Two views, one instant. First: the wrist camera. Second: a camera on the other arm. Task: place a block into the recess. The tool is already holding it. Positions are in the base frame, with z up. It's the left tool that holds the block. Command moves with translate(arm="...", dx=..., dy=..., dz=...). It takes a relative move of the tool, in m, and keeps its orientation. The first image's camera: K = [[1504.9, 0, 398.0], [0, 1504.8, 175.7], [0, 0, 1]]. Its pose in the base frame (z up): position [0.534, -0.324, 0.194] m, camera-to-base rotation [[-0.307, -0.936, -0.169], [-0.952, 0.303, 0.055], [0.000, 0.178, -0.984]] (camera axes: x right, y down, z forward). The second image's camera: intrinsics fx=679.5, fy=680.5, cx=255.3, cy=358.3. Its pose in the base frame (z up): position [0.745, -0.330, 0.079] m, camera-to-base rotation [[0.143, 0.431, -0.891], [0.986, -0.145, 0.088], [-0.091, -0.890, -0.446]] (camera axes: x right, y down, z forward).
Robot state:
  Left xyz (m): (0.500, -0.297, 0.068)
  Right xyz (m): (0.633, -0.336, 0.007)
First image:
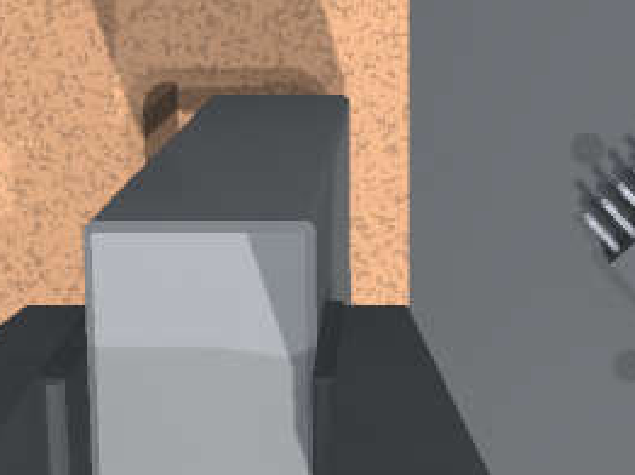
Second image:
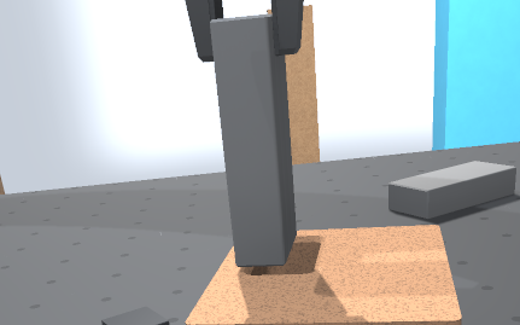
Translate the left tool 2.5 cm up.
translate(arm="left", dx=0.000, dy=0.000, dz=0.025)
